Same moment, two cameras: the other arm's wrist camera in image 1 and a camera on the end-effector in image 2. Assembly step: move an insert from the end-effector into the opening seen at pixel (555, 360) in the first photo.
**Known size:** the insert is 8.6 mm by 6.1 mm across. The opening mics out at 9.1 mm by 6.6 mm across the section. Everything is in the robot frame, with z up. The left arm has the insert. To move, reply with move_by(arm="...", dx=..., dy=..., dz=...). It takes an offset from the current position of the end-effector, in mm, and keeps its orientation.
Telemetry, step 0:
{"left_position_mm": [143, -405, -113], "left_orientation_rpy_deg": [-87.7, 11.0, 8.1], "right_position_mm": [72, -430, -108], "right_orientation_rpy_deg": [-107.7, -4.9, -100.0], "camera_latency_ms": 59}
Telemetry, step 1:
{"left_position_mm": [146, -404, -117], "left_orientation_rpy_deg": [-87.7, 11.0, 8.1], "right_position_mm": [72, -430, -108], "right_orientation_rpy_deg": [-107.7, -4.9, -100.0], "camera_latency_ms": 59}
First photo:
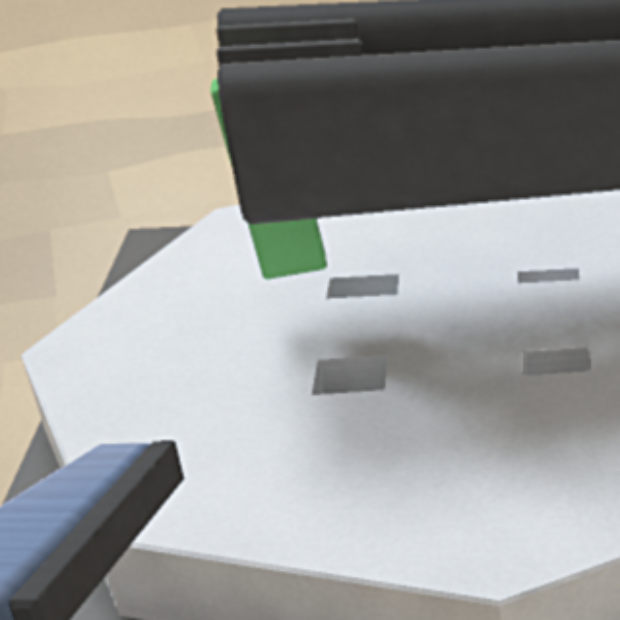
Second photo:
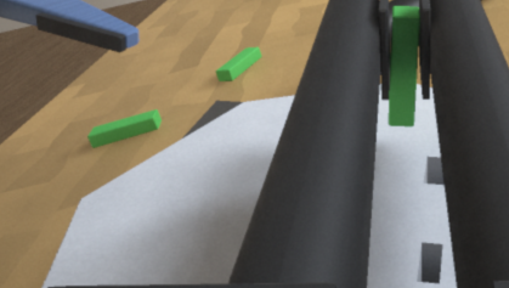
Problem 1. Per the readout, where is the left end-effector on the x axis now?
146 mm
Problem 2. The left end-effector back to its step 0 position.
move_by(arm="left", dx=-3, dy=-1, dz=4)
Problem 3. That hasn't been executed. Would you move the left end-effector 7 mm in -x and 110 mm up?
move_by(arm="left", dx=-7, dy=0, dz=110)
